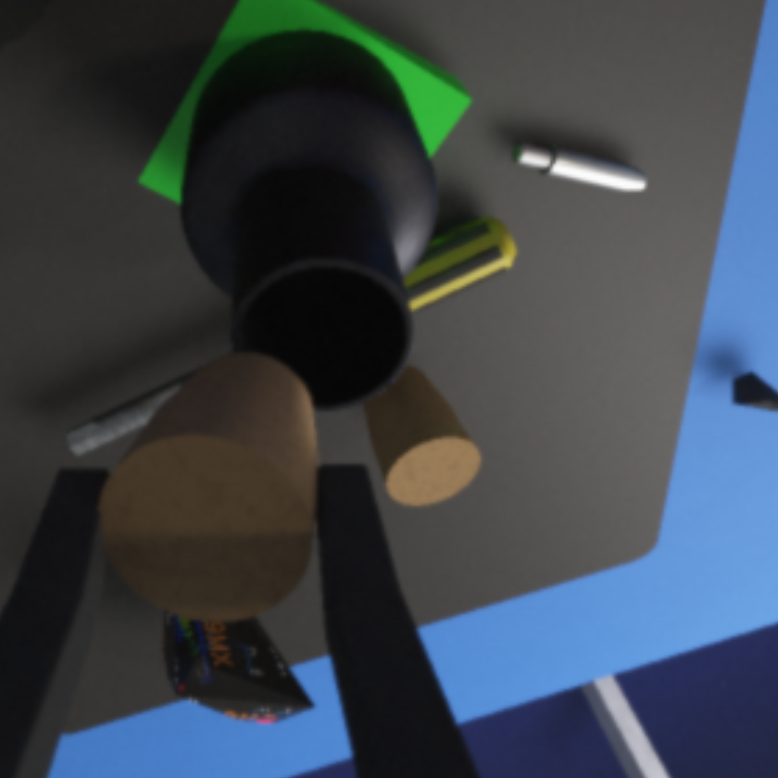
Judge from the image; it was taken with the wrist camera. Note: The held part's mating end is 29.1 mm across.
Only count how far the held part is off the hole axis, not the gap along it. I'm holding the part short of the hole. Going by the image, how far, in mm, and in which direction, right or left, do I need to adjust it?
14 mm, right
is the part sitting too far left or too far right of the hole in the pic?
too far left
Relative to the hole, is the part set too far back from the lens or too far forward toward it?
Too far back from the lens, 12 mm.
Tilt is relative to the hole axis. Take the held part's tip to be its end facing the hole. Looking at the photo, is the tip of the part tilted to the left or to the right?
To the right.
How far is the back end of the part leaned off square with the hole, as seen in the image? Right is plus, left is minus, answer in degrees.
-8°
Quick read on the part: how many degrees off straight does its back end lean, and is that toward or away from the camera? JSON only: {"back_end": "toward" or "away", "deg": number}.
{"back_end": "toward", "deg": 11}
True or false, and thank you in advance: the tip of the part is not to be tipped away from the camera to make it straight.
True
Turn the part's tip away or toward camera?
toward
